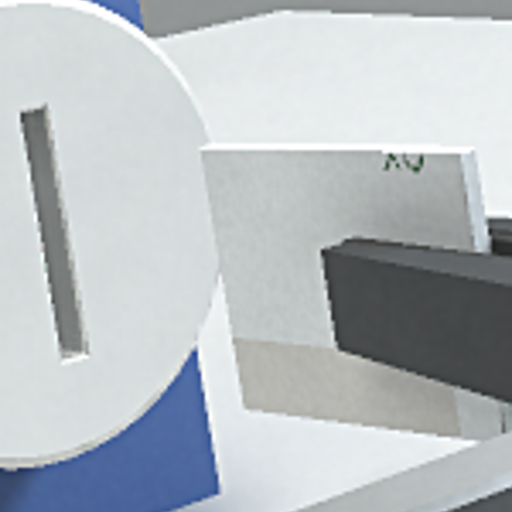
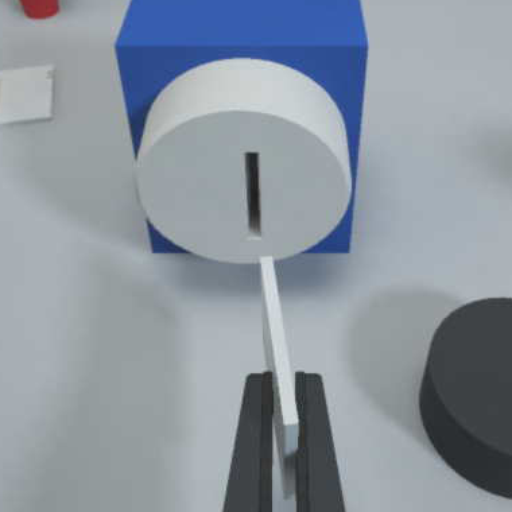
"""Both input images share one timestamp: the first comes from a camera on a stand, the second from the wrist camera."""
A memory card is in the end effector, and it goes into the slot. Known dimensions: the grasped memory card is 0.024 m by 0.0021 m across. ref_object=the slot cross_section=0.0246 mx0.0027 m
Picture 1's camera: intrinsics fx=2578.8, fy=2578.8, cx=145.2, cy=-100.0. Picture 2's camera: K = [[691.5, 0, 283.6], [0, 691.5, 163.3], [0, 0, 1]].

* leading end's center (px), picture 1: (229, 276)
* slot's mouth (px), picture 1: (54, 234)
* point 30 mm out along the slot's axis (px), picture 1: (225, 260)
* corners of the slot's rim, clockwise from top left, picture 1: (21, 113), (45, 107), (86, 354), (63, 361)
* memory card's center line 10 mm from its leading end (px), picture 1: (304, 281)
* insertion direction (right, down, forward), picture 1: [-0.53, 0.03, 0.85]
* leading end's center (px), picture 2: (267, 299)
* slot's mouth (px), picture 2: (252, 197)
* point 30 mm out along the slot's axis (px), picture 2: (247, 312)
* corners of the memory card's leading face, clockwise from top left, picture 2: (260, 256), (271, 255), (273, 337), (262, 338)
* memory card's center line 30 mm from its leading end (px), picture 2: (289, 452)
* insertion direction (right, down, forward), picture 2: [0.00, -0.65, 0.76]
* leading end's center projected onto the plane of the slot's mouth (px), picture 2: (269, 207)
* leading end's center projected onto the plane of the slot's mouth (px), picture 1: (88, 253)
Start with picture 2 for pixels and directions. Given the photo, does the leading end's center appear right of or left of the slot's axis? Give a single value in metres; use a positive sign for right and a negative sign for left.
0.0035
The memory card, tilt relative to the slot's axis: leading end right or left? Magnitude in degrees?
left, 8°
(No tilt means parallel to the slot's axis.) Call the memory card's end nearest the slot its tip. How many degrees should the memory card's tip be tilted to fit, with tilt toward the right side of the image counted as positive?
8°
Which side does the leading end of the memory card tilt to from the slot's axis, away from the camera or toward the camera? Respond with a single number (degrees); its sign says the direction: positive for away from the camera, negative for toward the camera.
1
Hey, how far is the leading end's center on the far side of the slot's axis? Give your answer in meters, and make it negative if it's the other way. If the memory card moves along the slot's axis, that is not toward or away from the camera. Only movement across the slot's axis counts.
0.0026
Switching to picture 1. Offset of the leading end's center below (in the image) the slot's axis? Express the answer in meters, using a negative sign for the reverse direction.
0.0013
